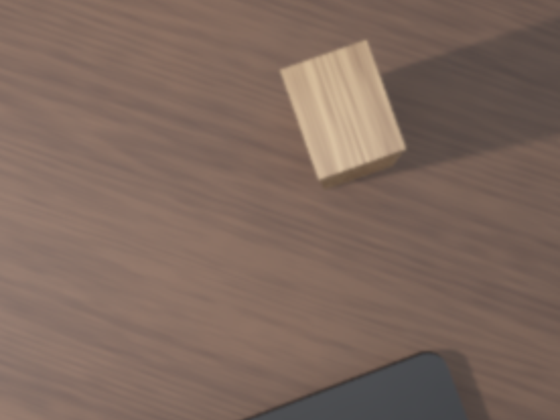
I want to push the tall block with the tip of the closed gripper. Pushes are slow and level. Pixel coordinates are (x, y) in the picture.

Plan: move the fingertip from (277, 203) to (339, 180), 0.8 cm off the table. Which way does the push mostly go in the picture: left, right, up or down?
right

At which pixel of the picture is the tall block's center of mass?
(342, 123)

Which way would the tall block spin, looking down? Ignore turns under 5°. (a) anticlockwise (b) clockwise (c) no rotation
a
